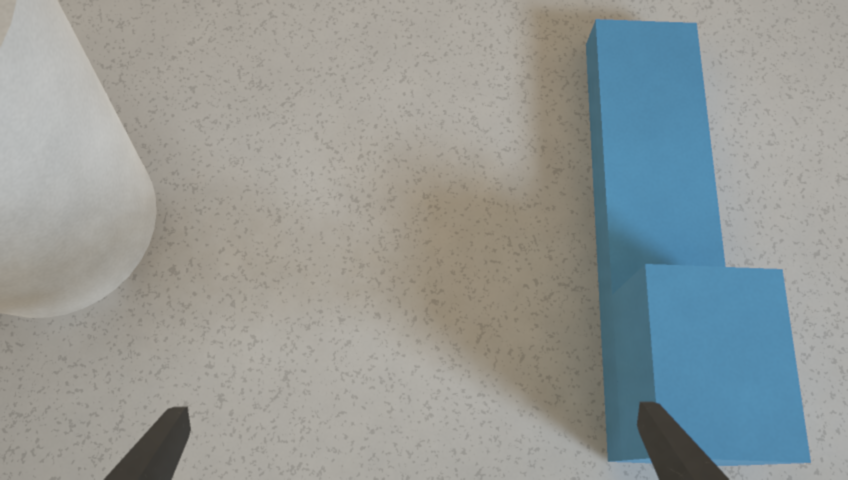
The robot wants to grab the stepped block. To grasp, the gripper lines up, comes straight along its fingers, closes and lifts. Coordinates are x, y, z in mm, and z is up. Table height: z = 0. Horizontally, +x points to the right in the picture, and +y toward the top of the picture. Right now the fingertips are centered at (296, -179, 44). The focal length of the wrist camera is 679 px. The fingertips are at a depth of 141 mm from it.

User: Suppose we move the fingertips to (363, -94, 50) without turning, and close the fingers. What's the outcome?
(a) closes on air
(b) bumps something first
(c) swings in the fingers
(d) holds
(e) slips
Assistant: a

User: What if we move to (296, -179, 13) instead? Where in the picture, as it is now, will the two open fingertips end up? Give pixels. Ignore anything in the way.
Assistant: (229, 430) and (599, 426)

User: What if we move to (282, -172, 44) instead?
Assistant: (125, 381) and (567, 377)
